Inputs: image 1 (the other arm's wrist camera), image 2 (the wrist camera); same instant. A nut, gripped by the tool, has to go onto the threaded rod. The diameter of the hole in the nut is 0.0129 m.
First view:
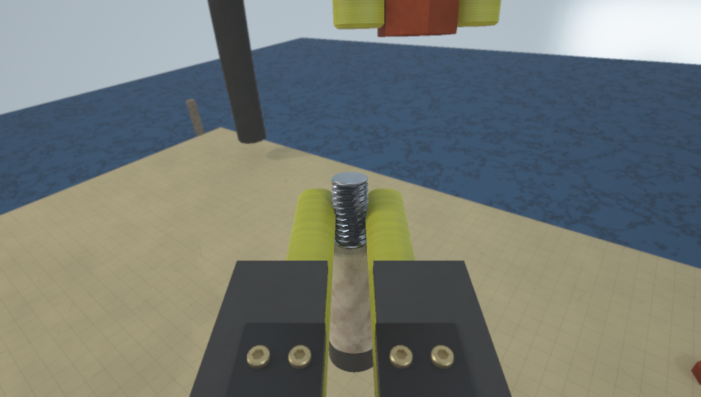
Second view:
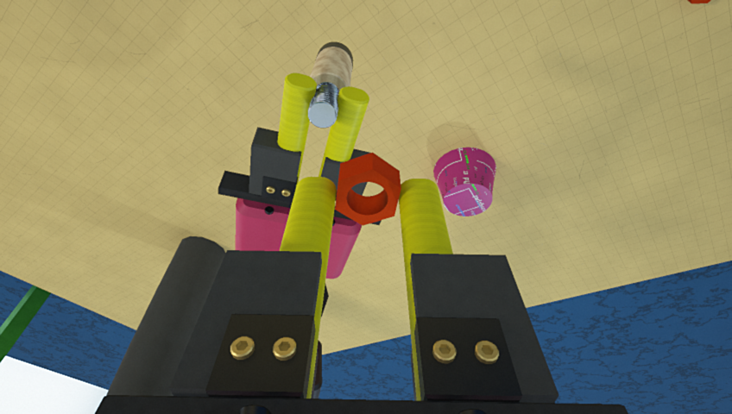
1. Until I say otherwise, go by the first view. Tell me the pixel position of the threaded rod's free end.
(349, 177)
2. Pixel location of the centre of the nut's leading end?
(415, 35)
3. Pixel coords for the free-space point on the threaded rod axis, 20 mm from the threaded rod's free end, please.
(347, 112)
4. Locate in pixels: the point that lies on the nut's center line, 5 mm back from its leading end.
(416, 15)
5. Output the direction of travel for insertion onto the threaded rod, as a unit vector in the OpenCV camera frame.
[0.03, 0.93, 0.37]
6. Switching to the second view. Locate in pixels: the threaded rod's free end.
(322, 115)
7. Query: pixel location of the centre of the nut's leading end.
(367, 180)
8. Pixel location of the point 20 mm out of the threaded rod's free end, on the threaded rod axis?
(316, 138)
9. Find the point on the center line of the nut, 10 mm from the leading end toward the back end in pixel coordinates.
(367, 198)
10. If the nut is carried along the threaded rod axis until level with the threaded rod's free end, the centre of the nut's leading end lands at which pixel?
(368, 126)
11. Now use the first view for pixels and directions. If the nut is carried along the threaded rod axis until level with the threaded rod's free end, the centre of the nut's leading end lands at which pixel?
(410, 174)
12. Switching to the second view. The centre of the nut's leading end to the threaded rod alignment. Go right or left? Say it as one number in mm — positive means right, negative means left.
-19.4
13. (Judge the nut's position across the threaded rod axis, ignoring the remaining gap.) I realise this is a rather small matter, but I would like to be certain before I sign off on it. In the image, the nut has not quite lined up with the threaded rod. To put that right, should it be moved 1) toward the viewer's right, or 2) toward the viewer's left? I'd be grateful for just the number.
2
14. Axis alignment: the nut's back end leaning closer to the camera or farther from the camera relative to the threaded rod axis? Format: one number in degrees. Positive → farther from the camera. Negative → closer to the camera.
0
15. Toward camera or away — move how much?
1.7 mm toward the camera.
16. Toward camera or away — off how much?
1.7 mm away from the camera.
